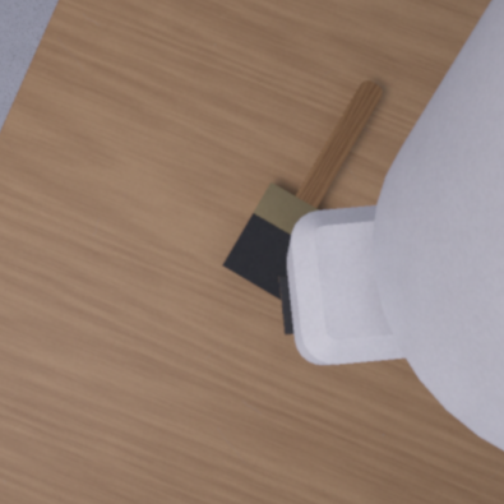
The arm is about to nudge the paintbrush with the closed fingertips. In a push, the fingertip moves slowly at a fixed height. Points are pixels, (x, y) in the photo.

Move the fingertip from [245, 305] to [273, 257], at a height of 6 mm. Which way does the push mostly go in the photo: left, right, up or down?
up

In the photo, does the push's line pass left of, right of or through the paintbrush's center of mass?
Through it

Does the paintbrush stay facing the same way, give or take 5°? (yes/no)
yes
